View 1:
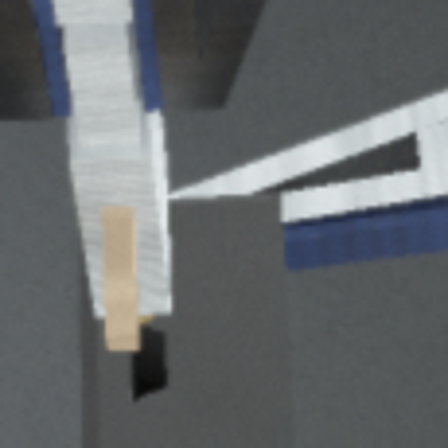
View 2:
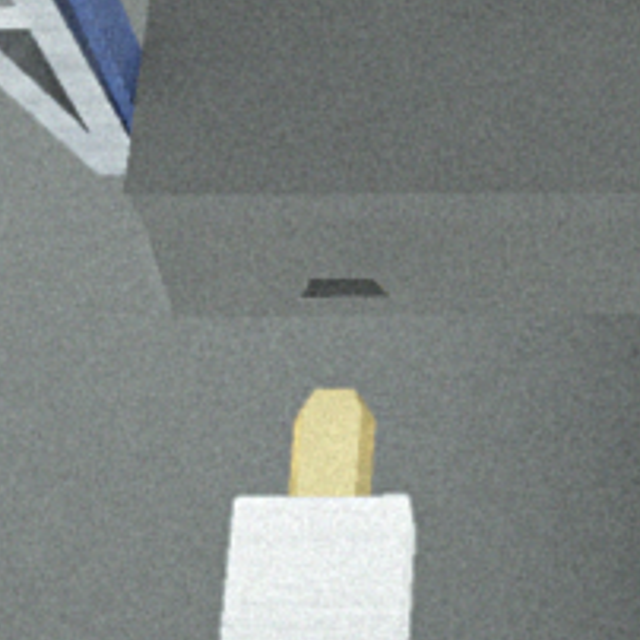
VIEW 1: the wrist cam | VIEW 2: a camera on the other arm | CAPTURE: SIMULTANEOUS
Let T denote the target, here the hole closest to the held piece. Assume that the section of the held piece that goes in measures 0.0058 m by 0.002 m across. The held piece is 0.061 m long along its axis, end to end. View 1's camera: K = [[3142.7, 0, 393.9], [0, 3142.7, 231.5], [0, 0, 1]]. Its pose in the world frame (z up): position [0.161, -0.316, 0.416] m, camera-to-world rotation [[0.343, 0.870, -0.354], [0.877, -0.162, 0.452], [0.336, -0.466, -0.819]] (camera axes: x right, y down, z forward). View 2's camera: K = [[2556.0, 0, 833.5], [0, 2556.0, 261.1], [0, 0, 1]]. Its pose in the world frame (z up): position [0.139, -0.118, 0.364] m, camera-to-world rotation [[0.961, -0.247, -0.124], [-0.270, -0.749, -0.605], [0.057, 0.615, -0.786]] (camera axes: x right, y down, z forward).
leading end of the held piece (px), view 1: [140, 303]
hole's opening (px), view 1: [148, 359]
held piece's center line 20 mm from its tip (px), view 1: [121, 167]
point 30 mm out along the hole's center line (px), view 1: [120, 161]
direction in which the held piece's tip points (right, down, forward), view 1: [-0.01, 0.48, 0.88]
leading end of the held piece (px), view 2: [335, 394]
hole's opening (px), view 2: [343, 289]
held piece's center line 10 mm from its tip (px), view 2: [325, 515]
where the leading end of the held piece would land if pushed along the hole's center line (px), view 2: [343, 289]
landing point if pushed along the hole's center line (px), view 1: [148, 359]
